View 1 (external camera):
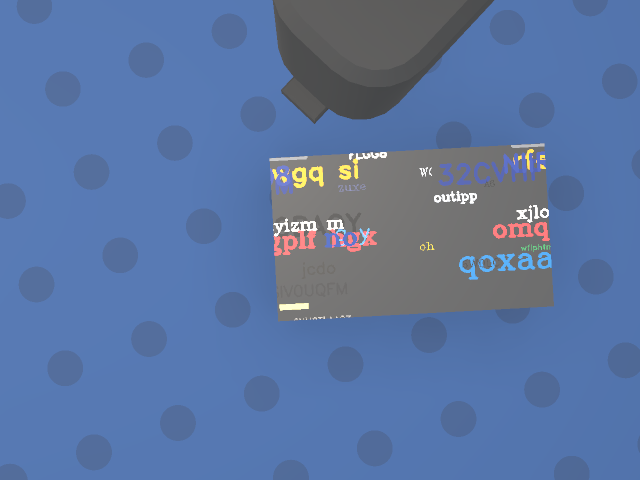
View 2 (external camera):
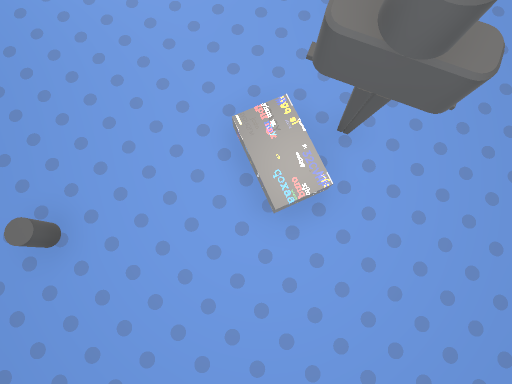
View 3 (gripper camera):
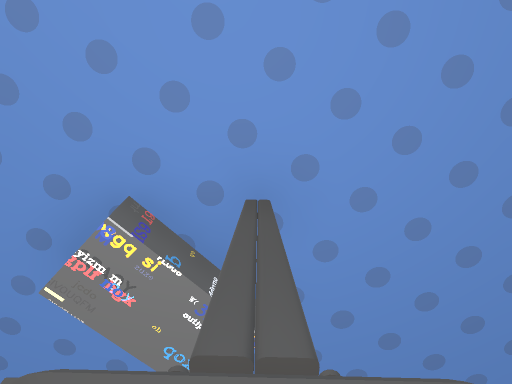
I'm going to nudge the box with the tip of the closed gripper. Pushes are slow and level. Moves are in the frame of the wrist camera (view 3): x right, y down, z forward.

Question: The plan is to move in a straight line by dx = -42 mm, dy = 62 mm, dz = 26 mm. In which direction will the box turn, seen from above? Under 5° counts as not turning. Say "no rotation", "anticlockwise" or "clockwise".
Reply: clockwise
